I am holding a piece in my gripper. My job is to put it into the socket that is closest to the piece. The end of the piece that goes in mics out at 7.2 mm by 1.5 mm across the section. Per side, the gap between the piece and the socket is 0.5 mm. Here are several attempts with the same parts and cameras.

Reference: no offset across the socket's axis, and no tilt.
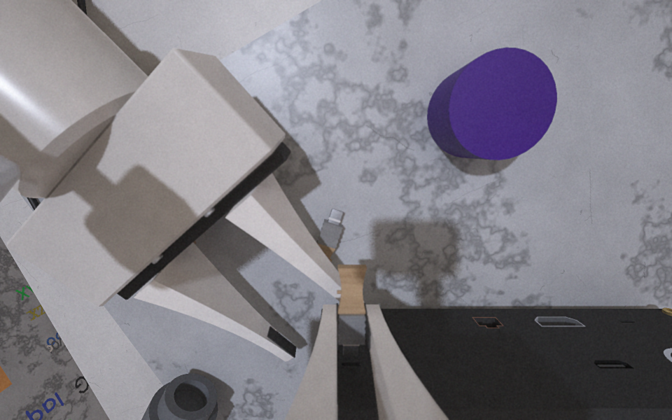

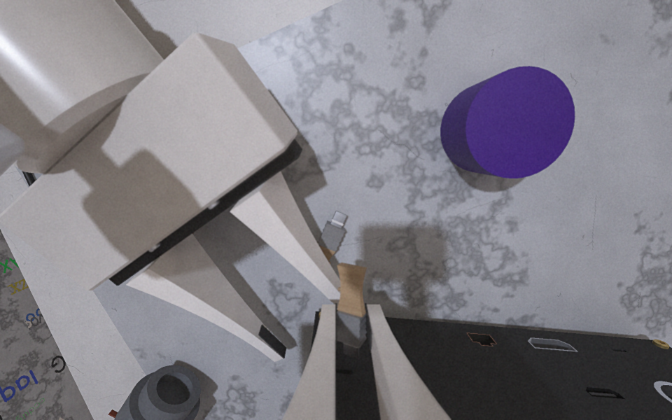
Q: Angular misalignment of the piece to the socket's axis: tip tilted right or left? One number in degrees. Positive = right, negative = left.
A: 5.4
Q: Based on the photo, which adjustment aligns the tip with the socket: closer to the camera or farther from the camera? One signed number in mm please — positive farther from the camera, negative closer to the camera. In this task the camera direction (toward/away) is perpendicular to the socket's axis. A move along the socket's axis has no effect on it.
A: -3
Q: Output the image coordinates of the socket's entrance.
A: [343, 371]
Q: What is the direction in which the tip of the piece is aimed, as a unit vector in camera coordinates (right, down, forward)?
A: [0.00, 0.98, 0.21]

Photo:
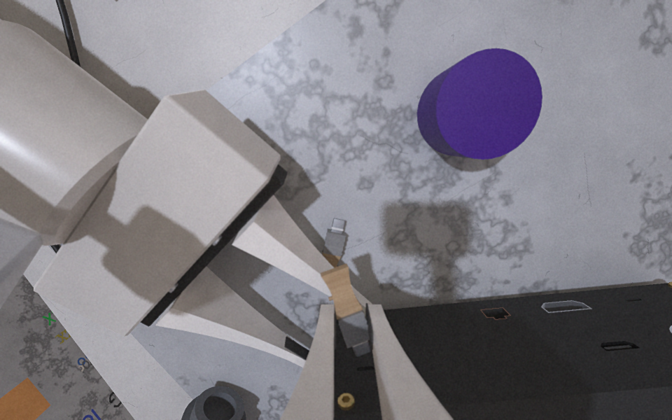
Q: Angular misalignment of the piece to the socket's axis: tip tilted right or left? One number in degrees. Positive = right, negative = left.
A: 12.1
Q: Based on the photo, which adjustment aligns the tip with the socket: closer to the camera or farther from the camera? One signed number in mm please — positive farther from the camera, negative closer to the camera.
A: 5
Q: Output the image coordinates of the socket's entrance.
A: [365, 368]
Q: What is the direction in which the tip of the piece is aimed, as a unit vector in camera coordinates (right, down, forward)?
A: [0.31, 0.93, 0.22]

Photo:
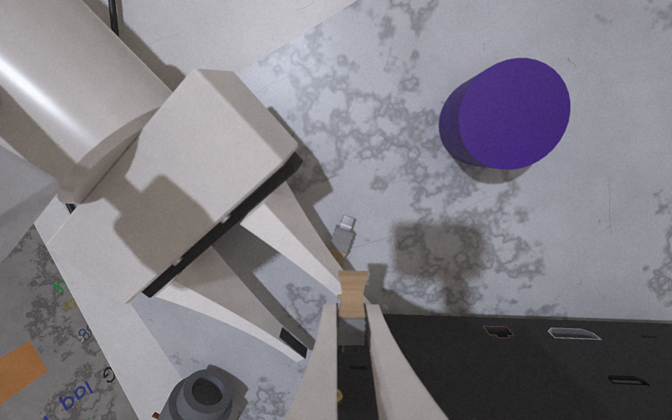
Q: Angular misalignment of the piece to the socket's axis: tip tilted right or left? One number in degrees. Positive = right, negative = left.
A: -1.0
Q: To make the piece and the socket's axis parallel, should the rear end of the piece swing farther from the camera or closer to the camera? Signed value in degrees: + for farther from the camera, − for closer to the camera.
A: 9.5
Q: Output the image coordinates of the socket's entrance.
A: [358, 367]
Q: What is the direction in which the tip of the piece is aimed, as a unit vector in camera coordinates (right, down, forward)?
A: [-0.01, 0.93, 0.36]

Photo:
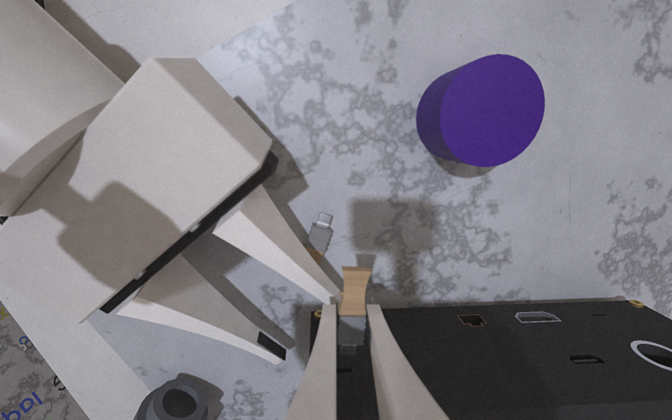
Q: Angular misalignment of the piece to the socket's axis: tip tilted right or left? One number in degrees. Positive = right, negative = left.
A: -3.9
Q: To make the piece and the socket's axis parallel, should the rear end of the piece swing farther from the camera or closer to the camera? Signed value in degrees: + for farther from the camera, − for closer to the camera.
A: -0.3
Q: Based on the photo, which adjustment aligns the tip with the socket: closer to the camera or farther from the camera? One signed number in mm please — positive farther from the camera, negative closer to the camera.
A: 0
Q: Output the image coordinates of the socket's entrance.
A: [342, 370]
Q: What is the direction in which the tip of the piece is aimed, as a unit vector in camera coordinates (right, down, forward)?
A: [-0.07, 0.96, 0.26]
